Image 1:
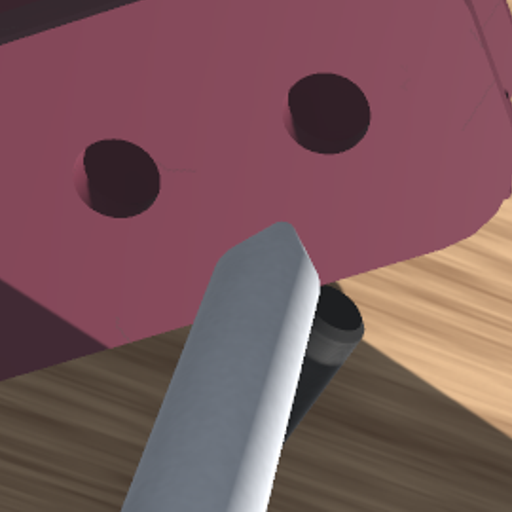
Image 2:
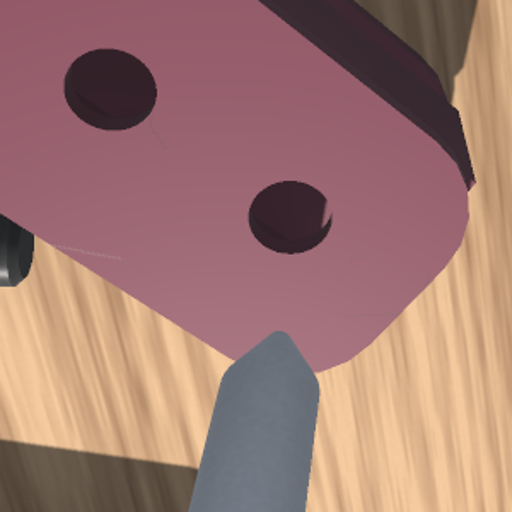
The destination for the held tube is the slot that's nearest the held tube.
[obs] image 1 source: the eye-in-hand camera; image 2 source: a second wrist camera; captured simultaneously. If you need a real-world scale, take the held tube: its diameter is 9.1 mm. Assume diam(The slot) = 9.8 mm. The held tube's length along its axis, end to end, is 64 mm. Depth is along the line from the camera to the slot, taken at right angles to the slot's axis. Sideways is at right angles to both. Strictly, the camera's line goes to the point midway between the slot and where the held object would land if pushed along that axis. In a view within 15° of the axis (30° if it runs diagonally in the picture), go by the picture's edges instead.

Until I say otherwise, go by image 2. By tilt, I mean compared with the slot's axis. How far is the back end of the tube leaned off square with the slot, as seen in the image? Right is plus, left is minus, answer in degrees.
-2.9°
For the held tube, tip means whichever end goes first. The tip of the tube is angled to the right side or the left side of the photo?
It is angled to the right side.
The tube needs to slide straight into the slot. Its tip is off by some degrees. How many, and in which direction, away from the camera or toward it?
3.1 degrees, toward the camera.
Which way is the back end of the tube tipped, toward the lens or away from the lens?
Away from the lens
